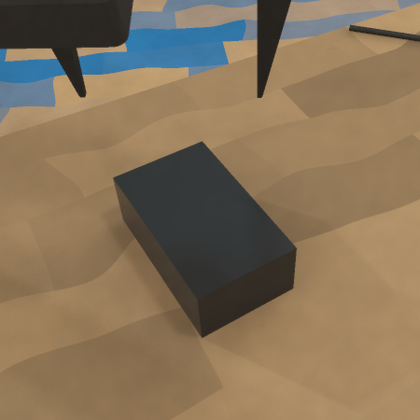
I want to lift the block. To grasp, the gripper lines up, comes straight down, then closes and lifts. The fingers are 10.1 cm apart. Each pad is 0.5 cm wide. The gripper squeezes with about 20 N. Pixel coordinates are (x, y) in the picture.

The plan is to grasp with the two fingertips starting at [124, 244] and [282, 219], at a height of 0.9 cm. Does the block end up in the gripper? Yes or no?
Yes
